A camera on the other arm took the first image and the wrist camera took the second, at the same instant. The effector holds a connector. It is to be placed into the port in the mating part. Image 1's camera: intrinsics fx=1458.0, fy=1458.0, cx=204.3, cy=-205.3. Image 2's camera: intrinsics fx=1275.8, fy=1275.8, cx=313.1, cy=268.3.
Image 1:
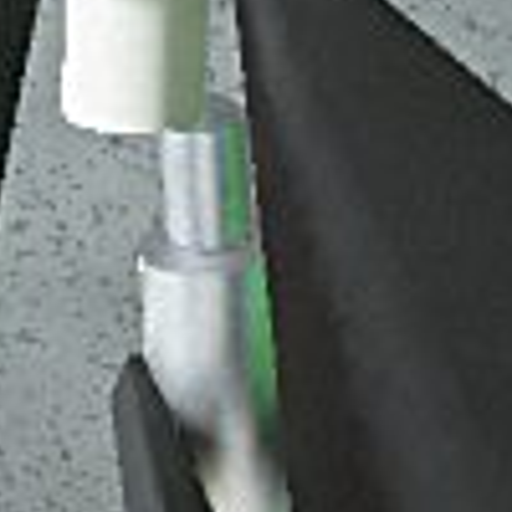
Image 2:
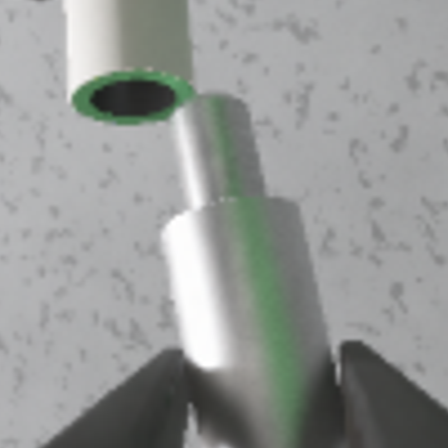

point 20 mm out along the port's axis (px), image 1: (133, 316)
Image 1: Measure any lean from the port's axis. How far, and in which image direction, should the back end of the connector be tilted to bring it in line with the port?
5° to the left
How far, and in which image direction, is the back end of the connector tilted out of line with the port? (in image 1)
5° to the right
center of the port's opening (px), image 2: (133, 98)
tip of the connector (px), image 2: (207, 104)
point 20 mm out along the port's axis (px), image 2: (145, 277)
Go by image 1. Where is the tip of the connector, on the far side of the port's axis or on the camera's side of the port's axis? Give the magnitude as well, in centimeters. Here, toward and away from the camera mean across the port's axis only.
far side, 0.5 cm
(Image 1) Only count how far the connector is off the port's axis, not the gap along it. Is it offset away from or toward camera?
Away
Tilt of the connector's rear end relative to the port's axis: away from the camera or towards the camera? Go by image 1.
away
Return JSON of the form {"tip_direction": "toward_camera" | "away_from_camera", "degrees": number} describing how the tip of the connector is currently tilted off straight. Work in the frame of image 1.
{"tip_direction": "toward_camera", "degrees": 3}
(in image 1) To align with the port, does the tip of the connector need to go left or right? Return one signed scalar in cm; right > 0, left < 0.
-0.6
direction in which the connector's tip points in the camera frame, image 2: [-0.21, -0.93, 0.30]
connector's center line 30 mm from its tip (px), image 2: (261, 371)
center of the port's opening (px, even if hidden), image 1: (136, 109)
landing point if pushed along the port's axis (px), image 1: (202, 95)
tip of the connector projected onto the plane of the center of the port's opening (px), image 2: (206, 97)
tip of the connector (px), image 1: (202, 103)
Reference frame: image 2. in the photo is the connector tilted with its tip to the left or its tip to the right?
left
